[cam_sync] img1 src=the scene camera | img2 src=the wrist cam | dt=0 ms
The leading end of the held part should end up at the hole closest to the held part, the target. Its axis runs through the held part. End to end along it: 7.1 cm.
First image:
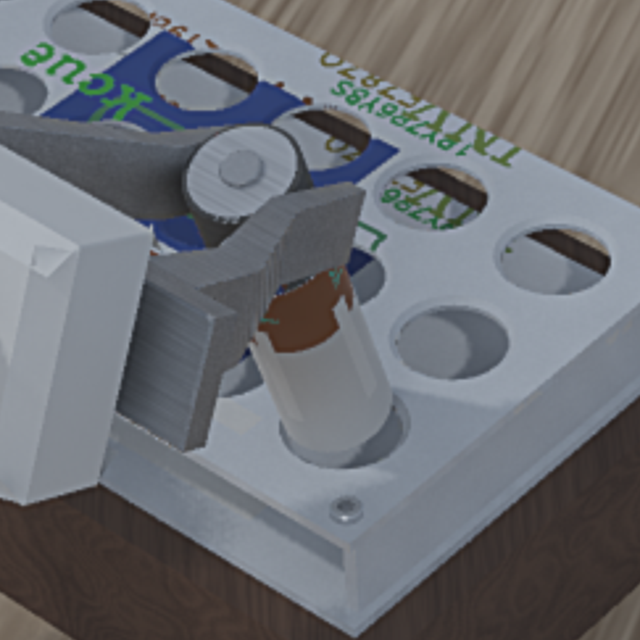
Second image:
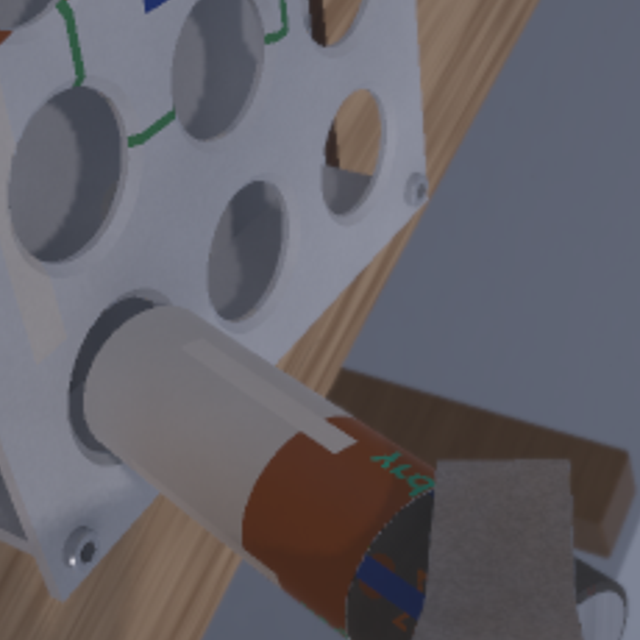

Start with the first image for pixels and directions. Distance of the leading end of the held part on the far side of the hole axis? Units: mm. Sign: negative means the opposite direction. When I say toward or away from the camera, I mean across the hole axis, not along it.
0.8

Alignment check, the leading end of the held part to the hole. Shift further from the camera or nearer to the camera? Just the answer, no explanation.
Nearer

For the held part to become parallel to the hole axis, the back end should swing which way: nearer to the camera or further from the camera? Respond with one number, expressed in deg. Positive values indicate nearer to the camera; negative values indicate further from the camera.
-12

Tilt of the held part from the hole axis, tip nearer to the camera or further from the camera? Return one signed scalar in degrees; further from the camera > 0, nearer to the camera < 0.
12

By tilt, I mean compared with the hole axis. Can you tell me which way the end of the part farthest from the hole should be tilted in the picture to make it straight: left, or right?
Right

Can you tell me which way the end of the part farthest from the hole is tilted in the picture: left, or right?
Left

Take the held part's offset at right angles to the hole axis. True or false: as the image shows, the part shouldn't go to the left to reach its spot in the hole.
True

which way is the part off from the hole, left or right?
left
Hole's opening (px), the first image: (344, 424)
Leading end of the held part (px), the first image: (337, 405)
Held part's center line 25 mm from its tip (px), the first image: (305, 327)
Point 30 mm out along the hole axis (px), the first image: (337, 300)
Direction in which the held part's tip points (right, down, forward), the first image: [0.24, 0.48, 0.84]
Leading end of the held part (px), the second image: (148, 378)
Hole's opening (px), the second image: (128, 378)
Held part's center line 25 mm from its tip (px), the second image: (271, 468)
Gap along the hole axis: 4.0 mm
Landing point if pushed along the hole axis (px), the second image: (125, 370)
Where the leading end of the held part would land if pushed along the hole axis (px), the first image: (338, 421)
